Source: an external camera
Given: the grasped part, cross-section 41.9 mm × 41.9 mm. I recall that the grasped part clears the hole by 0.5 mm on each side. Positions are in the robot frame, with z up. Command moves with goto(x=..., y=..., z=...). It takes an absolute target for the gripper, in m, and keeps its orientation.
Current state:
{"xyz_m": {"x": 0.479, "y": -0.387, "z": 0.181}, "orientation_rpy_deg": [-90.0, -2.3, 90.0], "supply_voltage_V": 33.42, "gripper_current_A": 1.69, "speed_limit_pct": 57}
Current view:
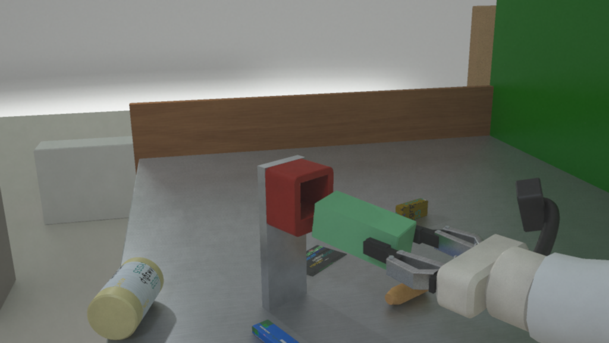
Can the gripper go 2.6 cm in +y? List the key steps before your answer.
Now at {"x": 0.479, "y": -0.387, "z": 0.181}
Move by {"x": 0.000, "y": 0.026, "z": 0.000}
x: 0.479 + 0.000 = 0.479
y: -0.387 + 0.026 = -0.361
z: 0.181 + 0.000 = 0.181
Answer: goto(x=0.479, y=-0.361, z=0.181)
